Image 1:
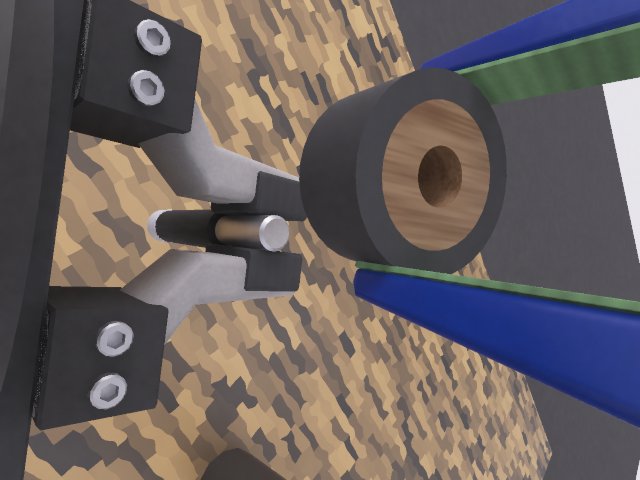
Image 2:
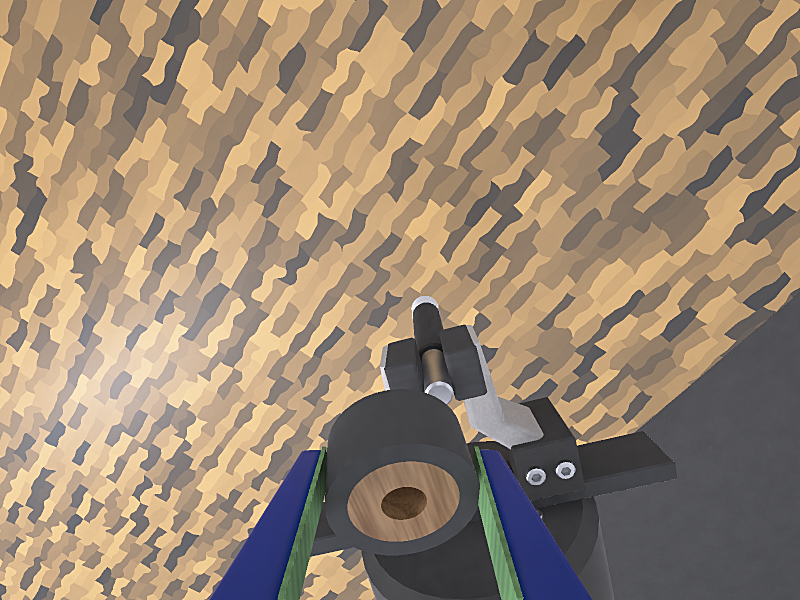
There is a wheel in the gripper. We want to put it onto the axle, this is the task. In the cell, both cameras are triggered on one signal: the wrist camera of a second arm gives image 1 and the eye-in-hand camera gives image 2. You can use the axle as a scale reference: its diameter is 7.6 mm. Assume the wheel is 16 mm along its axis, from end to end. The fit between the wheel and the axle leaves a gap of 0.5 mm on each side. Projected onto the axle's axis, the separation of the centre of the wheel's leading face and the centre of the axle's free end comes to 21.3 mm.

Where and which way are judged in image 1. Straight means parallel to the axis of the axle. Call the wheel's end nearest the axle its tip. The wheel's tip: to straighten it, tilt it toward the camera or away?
Toward, by 10°.

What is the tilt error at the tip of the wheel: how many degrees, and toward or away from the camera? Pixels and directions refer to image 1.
10° away from the camera

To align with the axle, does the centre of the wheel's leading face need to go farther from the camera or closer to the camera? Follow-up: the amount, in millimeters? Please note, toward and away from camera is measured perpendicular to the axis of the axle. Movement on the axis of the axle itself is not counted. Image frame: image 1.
closer, 5.8 mm

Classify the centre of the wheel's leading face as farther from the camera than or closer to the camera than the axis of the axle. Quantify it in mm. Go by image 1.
farther, 5.8 mm

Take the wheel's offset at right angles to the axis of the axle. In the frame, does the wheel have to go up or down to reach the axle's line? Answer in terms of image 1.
It has to go down in the frame.

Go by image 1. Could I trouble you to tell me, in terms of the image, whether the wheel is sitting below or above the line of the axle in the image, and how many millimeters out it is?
Above, 9.8 mm
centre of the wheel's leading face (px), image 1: [371, 179]
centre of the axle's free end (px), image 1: [276, 233]
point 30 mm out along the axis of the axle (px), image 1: [387, 241]
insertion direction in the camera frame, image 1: [-0.64, -0.05, 0.77]
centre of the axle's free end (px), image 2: [439, 395]
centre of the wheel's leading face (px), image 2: [395, 441]
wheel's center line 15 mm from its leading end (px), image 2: [403, 499]
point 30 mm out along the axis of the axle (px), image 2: [452, 473]
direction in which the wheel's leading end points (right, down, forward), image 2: [-0.11, -0.43, 0.89]
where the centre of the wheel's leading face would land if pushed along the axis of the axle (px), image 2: [395, 391]
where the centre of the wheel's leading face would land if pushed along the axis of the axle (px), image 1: [298, 186]

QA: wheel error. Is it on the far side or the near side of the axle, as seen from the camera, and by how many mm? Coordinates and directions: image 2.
Near side, 2.1 mm

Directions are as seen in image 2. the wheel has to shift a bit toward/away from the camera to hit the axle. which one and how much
away, 2.1 mm

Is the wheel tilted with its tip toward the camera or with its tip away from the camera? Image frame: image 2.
It's tilted 9° with its tip toward the camera.

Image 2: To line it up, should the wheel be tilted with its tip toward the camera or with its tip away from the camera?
Tilt it 9° with its tip away from the camera.
